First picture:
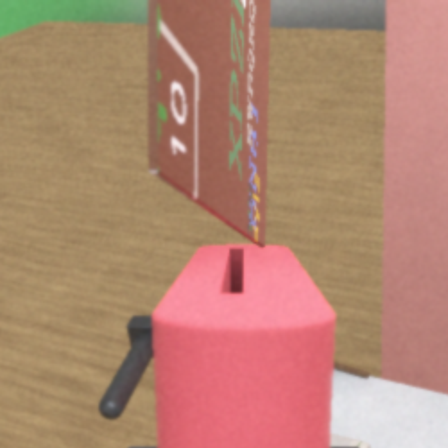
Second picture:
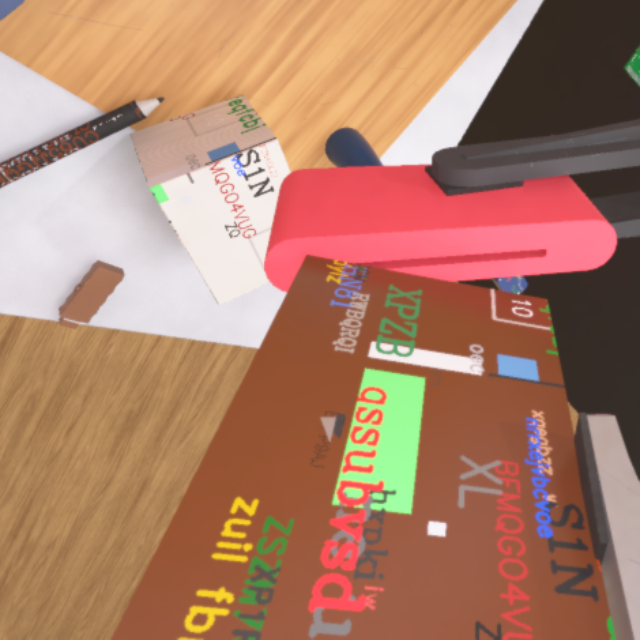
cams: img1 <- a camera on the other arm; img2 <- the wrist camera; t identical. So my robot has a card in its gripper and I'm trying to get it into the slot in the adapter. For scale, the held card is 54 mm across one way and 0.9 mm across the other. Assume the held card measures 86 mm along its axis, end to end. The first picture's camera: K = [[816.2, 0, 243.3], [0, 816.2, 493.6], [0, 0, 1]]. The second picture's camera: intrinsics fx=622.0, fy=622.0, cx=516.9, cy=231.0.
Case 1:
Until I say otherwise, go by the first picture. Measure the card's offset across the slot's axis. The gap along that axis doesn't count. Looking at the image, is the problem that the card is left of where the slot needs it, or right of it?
It's left of it.

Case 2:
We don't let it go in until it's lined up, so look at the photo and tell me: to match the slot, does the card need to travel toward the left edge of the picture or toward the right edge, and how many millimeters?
Toward the right edge, 1.5 mm

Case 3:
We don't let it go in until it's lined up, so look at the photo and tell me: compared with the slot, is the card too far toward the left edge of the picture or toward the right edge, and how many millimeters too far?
Toward the left edge, 1.5 mm

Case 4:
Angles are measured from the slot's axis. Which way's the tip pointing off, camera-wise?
Toward the camera.

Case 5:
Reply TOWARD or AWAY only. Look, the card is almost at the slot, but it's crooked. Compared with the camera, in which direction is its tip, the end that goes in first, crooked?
TOWARD

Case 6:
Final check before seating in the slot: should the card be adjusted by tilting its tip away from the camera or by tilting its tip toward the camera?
It should be adjusted by tilting its tip 11° away from the camera.

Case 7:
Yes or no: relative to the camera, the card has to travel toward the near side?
Yes

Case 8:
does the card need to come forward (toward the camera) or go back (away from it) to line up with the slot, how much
forward, 0.8 mm

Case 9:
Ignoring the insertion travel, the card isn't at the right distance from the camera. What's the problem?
It's too far from the camera.
